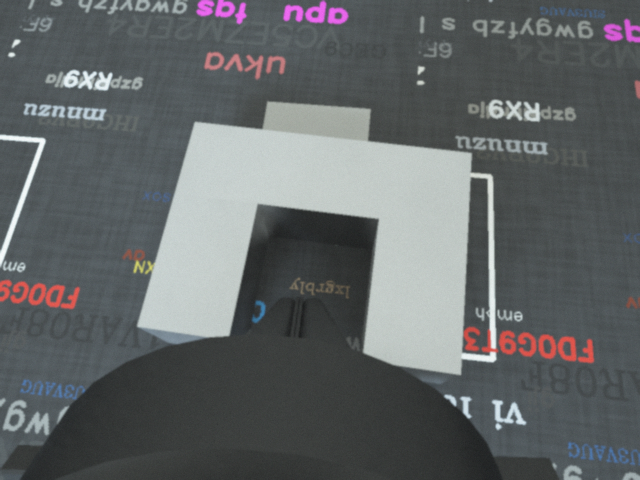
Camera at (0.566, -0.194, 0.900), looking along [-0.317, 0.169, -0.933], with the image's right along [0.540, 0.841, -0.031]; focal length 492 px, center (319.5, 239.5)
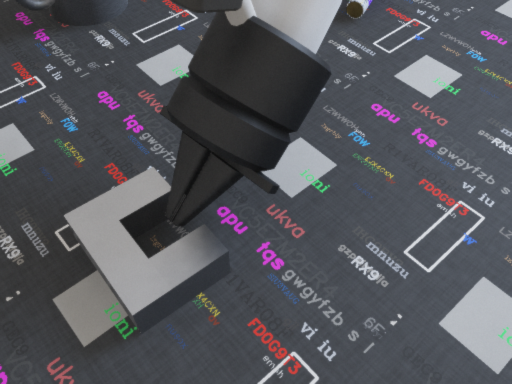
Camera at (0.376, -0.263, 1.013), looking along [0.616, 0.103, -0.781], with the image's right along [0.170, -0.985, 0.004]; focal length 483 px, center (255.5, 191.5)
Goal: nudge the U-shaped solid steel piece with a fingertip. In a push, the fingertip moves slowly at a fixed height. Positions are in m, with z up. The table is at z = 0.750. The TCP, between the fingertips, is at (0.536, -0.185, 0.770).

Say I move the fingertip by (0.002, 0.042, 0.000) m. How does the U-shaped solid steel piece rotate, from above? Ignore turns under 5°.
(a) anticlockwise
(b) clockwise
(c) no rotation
a

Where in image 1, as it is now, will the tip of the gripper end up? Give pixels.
(429, 234)
